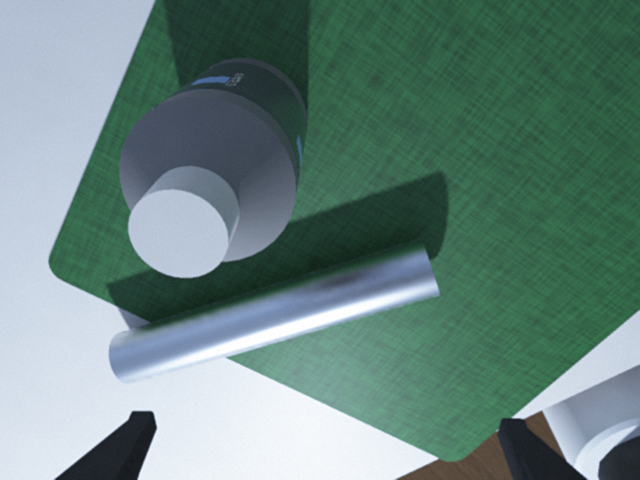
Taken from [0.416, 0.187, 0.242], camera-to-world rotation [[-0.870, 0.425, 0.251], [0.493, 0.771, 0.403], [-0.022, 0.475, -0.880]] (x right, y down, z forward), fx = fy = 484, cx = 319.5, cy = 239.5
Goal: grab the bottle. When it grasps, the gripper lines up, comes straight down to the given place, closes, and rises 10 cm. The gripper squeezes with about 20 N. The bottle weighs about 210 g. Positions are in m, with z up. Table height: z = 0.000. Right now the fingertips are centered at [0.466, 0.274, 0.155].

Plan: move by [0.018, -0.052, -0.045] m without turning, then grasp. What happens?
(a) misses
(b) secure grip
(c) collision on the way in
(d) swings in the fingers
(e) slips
b

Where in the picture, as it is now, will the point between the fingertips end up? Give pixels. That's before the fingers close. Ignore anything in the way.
[192, 217]

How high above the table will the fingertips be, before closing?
0.110 m

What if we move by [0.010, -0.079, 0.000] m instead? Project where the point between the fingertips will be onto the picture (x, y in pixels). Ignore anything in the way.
[86, 193]

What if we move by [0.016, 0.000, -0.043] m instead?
[287, 337]

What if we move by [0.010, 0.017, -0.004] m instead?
[323, 459]

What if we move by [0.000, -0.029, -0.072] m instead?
[289, 214]

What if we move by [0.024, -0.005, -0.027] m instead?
[254, 367]

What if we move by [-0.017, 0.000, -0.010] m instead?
[383, 371]
